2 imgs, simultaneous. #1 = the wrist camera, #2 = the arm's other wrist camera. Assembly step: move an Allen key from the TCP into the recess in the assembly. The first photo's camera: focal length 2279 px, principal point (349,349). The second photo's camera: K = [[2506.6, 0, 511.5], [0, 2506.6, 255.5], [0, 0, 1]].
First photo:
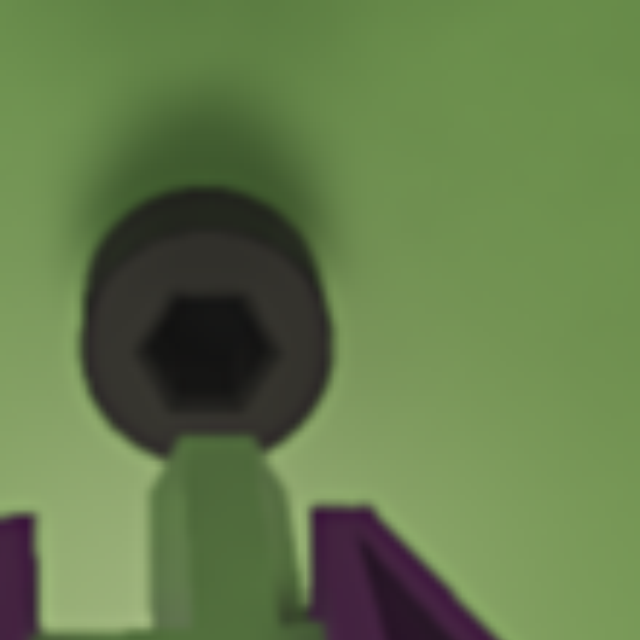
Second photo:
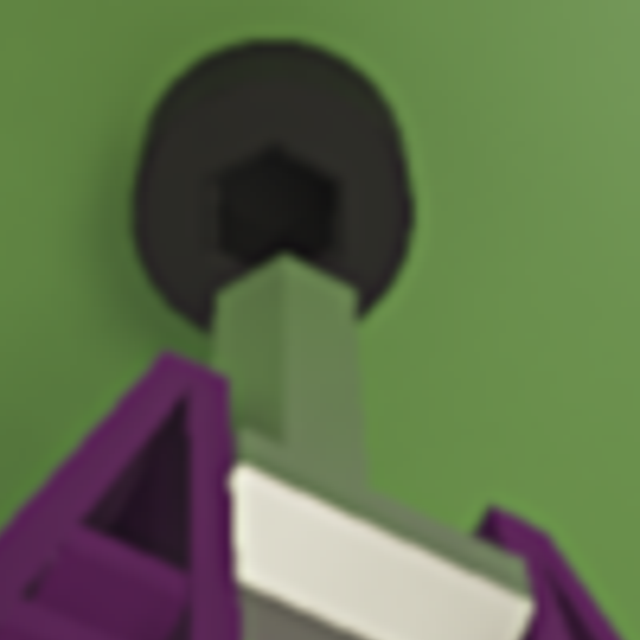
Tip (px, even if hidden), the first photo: (216,489)
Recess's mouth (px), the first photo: (208,351)
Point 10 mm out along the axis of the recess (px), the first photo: (212,397)
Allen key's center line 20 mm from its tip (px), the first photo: (230,622)
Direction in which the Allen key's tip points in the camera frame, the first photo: [-0.09, -0.33, 0.94]
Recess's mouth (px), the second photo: (273,219)
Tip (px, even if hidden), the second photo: (287,325)
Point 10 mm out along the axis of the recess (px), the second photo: (273,267)
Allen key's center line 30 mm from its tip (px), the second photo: (288,547)
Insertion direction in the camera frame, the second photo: [-0.09, -0.33, 0.94]
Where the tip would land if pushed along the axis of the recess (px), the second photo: (285,202)
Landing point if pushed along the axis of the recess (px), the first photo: (206,368)

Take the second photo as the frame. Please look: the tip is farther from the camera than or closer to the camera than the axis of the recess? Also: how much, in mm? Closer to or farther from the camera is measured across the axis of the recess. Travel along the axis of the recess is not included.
Closer, 1.2 mm

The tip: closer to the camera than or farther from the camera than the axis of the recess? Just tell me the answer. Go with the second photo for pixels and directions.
Closer

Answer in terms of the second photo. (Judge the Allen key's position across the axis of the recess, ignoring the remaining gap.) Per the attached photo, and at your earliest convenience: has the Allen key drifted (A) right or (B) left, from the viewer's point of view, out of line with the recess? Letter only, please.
A

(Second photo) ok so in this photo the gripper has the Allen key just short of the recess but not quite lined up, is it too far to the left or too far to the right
too far to the right
